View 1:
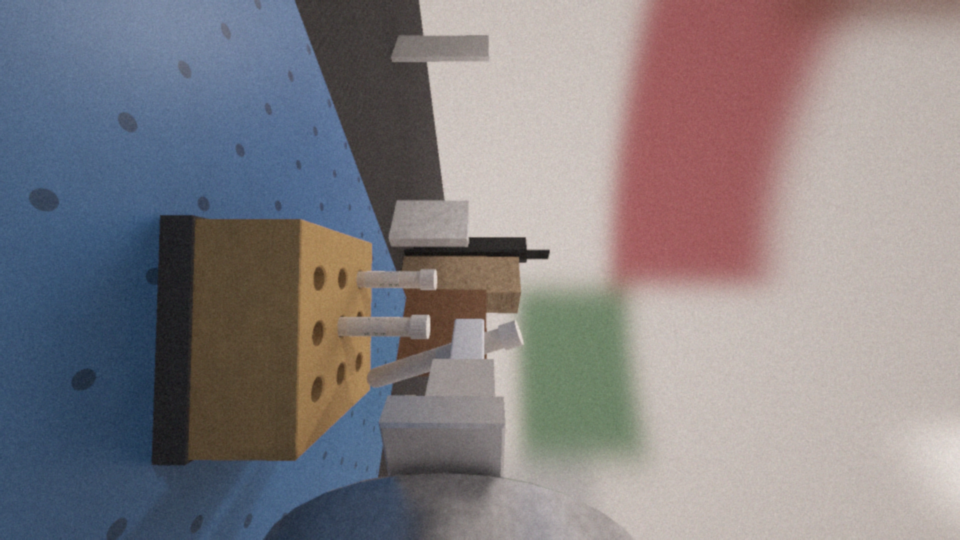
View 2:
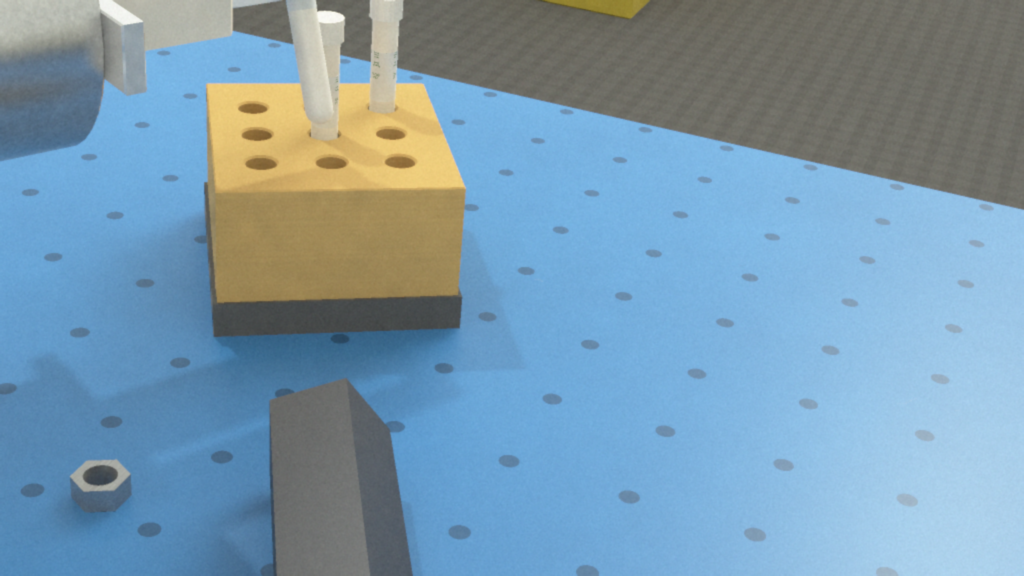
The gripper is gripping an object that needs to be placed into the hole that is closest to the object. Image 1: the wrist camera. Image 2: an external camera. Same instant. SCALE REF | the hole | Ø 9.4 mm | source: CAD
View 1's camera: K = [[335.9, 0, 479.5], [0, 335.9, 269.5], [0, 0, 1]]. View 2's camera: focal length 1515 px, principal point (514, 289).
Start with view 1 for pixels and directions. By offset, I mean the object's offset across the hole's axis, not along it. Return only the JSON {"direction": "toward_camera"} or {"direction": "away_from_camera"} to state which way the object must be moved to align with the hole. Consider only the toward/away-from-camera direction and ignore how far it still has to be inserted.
{"direction": "away_from_camera"}
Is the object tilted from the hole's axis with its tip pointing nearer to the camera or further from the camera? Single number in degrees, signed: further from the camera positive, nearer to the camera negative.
14
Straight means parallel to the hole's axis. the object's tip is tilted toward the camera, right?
no
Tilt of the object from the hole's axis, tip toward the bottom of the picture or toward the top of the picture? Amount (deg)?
Down, 16°
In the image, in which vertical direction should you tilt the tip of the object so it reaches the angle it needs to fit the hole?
Up
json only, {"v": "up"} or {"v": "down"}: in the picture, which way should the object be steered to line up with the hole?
{"v": "up"}
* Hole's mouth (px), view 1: (341, 374)
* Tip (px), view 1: (368, 380)
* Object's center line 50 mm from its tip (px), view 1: (476, 345)
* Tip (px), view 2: (321, 124)
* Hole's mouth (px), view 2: (331, 161)
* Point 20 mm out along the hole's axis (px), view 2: (332, 99)
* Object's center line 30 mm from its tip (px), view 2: (304, 22)
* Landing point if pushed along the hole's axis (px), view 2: (320, 163)
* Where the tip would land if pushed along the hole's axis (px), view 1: (338, 379)
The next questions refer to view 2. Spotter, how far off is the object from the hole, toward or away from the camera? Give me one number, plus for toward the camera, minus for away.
+1.9 mm
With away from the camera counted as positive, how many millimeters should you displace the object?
1.9 mm
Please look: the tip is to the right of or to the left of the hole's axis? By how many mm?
Left, 3.1 mm
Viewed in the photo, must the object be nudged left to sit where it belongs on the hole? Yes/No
No
